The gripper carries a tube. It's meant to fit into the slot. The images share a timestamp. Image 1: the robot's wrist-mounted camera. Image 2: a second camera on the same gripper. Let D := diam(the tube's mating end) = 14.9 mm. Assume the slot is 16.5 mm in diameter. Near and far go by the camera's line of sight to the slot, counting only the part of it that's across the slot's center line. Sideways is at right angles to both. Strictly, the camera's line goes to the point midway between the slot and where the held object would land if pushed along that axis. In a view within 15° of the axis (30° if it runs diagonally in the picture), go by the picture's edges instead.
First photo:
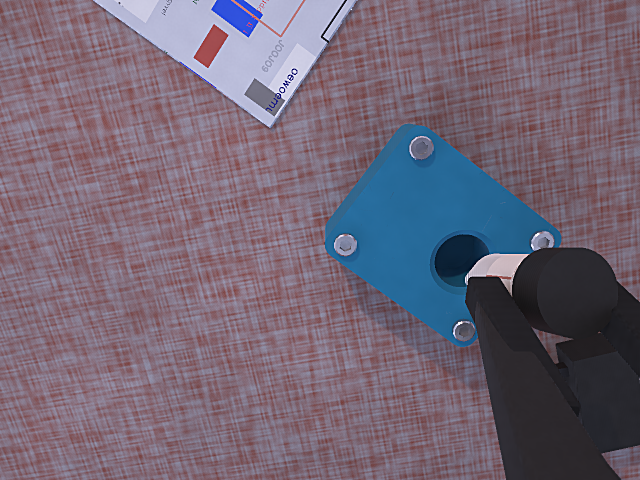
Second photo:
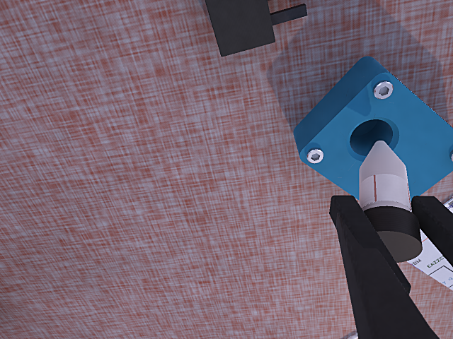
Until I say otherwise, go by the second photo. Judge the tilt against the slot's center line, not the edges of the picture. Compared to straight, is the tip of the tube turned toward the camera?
Yes

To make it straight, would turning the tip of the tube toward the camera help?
No

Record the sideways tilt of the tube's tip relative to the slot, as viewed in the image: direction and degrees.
Right, 19°

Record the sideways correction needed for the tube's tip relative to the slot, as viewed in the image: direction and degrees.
Left, 19°

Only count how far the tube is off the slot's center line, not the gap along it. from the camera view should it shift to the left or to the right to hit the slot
to the left

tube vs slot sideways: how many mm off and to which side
1.5 mm, right

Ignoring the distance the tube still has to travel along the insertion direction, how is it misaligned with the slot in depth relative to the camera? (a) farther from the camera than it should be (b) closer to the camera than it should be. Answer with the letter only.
b
